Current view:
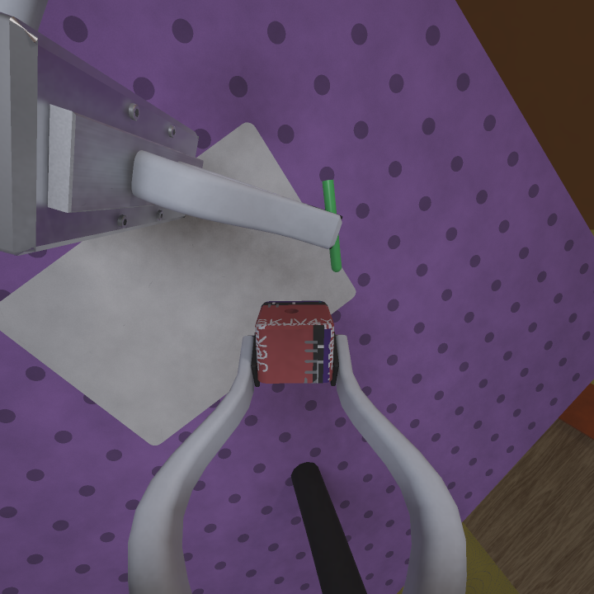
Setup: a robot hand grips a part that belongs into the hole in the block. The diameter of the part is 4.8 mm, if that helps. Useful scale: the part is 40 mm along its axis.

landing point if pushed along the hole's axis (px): (336, 291)
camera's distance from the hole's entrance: 11.4 cm
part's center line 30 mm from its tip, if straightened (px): (339, 203)

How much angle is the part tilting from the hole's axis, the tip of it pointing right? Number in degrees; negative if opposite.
8

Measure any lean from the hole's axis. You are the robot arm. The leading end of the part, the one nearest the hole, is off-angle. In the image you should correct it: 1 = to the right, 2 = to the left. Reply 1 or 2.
2
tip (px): (336, 272)

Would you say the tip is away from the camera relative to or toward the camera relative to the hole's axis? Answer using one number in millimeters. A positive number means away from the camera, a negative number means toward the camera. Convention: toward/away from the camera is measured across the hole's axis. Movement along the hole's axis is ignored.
28.8
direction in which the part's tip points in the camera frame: [0.14, 0.95, 0.28]

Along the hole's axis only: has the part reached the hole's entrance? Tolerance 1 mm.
no
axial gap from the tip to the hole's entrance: 9.2 mm
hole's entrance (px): (291, 311)

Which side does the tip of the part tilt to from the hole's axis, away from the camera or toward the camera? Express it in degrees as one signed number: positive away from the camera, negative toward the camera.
-1
